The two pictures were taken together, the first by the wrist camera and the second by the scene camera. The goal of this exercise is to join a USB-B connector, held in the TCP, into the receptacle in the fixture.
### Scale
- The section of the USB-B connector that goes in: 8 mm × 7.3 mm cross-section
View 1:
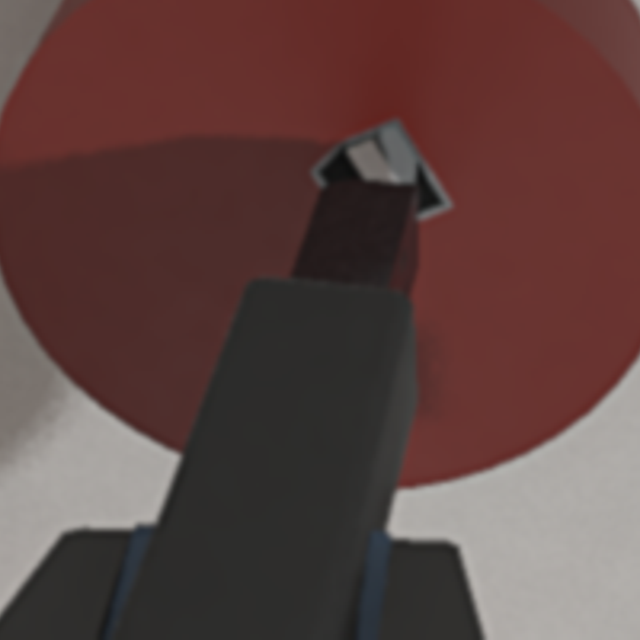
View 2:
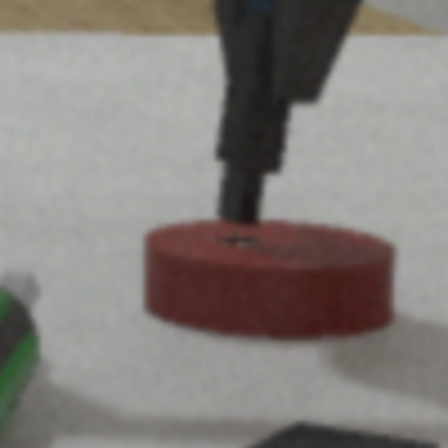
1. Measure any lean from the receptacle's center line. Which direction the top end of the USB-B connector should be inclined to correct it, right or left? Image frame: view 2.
It should be inclined to the left.
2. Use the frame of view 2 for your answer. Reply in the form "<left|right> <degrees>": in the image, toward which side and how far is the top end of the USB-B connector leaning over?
right 7
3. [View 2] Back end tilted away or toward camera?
toward
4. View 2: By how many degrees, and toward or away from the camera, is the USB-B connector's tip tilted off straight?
2 degrees, away from the camera.
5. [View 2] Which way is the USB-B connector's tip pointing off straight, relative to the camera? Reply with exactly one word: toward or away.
away
